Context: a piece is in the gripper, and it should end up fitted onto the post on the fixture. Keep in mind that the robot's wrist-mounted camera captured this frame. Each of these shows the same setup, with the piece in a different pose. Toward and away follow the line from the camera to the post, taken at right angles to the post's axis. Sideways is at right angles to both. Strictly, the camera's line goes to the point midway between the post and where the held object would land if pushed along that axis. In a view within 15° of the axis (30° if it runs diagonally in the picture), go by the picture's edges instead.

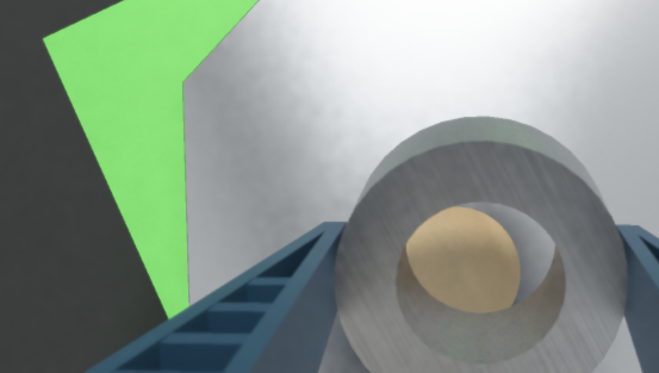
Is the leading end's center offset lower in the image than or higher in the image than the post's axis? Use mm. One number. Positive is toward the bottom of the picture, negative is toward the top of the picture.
-4.1

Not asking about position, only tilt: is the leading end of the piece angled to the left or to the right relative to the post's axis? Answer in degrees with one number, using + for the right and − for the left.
2

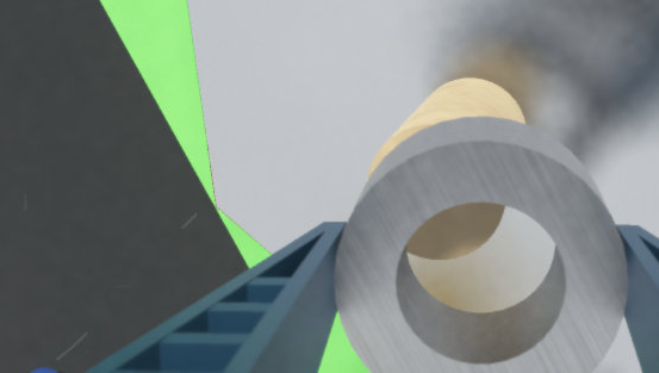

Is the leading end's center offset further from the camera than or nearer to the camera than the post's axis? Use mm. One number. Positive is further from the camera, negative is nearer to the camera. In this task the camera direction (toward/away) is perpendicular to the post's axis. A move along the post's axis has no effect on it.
2.1

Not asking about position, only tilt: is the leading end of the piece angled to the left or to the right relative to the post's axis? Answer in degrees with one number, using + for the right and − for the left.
-6

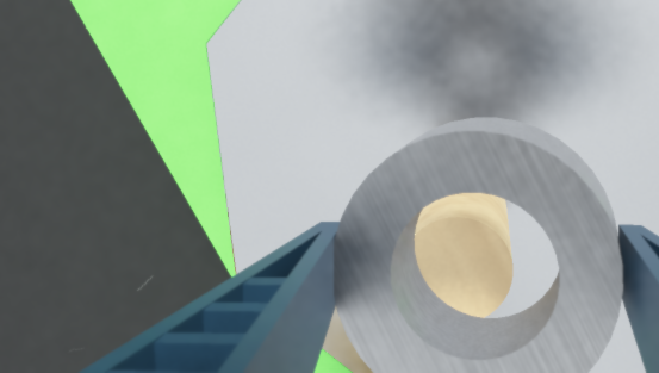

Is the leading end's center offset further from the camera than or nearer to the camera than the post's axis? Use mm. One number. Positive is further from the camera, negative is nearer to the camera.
-16.1

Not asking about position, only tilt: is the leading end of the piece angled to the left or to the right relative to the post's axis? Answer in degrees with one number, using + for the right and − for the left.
7
